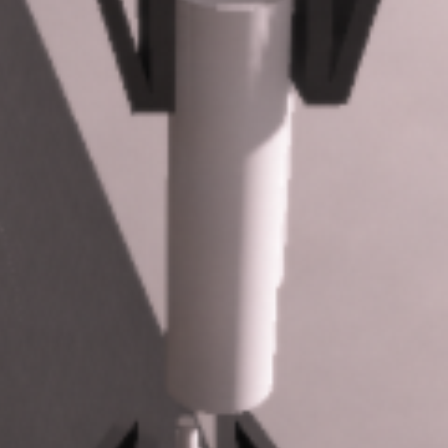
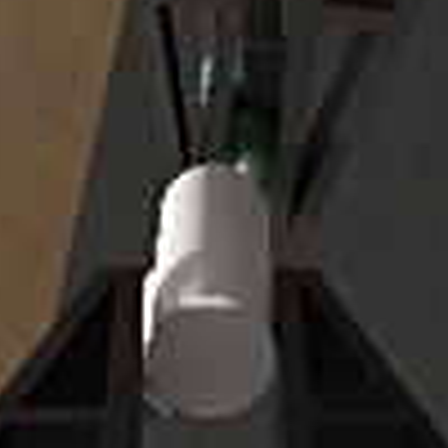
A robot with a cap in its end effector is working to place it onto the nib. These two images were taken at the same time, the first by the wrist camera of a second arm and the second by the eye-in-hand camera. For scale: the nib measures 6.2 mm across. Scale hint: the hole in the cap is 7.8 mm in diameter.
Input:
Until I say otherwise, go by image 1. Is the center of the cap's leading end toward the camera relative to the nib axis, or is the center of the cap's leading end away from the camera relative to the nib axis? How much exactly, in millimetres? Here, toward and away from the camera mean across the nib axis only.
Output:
2 mm away
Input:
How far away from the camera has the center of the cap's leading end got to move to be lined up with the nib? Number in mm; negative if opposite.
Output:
-2
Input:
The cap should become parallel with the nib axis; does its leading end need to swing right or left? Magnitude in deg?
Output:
1° right
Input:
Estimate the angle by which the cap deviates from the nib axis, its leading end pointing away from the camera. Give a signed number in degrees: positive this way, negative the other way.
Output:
+6
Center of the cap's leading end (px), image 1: (218, 383)
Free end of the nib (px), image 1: (186, 421)
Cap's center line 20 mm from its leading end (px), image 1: (223, 221)
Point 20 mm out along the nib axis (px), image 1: (186, 250)
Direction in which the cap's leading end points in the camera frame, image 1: [-0.02, 0.76, 0.65]
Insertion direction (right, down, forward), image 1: [0.00, 0.83, 0.56]
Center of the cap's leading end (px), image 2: (215, 213)
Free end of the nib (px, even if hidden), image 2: (247, 188)
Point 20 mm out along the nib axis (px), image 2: (249, 262)
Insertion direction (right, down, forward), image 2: [0.02, -0.44, 0.90]
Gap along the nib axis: 3 mm
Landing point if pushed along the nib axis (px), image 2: (215, 201)
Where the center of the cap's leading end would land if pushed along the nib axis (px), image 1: (217, 411)
